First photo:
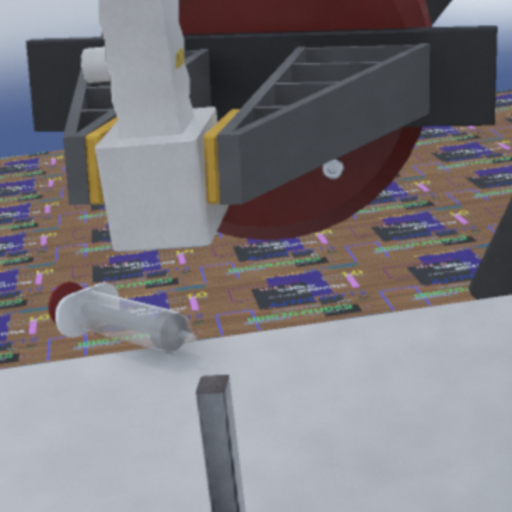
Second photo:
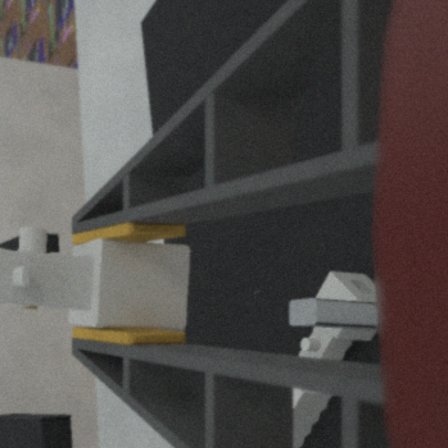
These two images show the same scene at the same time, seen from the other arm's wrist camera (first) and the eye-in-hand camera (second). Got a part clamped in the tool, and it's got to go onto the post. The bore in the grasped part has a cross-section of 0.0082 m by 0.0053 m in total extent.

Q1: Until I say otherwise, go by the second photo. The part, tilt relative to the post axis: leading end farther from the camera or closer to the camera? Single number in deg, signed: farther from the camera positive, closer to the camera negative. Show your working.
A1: Leading end at x=167, y=289
30 mm back along its center line: x=13, y=278
If it were straight, that would be at x=16, y=278
The difference has a component of 3.7 px farther from the camera
At about 1.53 px/mm, that's 3.7 / 1.53 = 2.4 mm
Its tail end leans asin(2.4 / 30) = 5° that way, so its leading end points closer to the camera
=> -5
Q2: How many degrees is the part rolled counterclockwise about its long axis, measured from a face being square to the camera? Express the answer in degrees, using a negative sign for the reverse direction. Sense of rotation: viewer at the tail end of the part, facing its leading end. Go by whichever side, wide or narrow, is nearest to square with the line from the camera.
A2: 3
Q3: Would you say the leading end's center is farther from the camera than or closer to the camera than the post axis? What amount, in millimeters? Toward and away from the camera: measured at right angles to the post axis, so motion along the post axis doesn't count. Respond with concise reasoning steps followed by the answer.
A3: The second photo: leading end at x=167, y=289, post at x=302, y=312
The first photo: leading end at x=172, y=228, post at x=212, y=384
Let g be the gap along the axis, d the offset away from the second photo's camera, and s the offset downward in the second photo
s ≈ -2.5 mm
In the second photo it looks 23.8 mm out along the axis: 0.79 g + 0.62 d + 0.01 s = 23.8
In the first photo it looks 25.1 mm out along the axis: 0.92 g - 0.37 d - 0.11 s = 25.1
Solving: g = 28.1 mm, d = 2.7 mm
=> 2.7 mm farther
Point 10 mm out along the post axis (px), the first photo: x=205, y=328
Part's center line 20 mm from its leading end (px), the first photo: x=153, y=104
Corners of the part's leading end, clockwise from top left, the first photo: x=139, y=211, x=229, y=205, x=210, y=247, x=111, y=253
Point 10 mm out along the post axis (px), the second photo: x=258, y=308
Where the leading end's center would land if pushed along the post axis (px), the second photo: x=294, y=298
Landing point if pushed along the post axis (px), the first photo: x=194, y=390
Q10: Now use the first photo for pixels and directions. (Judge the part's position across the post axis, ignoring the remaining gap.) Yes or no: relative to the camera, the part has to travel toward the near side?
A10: No
